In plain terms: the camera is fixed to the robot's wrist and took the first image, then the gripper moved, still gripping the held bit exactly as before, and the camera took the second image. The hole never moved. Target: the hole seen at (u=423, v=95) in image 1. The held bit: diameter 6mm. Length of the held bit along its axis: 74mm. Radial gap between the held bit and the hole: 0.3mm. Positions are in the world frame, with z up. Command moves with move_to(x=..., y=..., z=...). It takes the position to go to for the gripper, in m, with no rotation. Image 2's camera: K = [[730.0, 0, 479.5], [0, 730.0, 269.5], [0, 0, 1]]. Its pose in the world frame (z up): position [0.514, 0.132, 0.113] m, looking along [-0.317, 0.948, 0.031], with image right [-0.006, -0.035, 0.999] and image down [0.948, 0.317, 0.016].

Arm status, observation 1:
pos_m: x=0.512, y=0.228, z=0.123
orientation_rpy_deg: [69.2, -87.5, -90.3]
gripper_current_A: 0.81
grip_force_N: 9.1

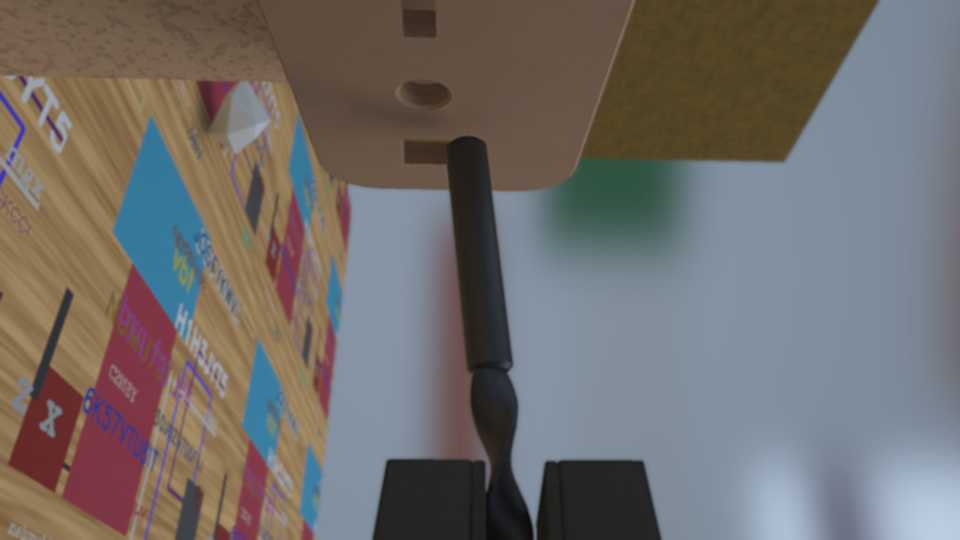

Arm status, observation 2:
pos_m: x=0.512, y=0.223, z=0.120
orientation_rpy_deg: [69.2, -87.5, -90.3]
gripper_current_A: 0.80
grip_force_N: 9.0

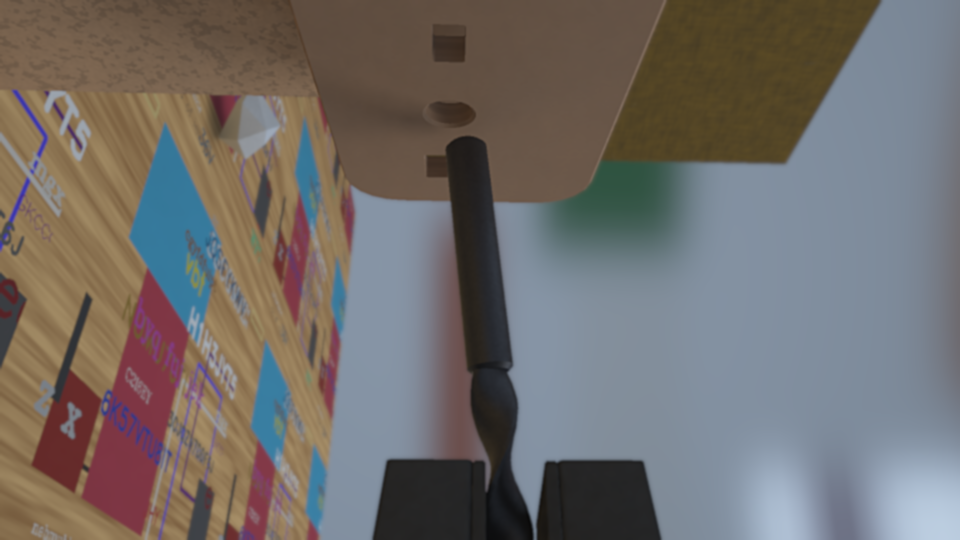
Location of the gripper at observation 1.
x=0.512, y=0.228, z=0.123
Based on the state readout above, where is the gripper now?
x=0.512, y=0.223, z=0.120
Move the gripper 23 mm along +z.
move_to(x=0.512, y=0.223, z=0.143)
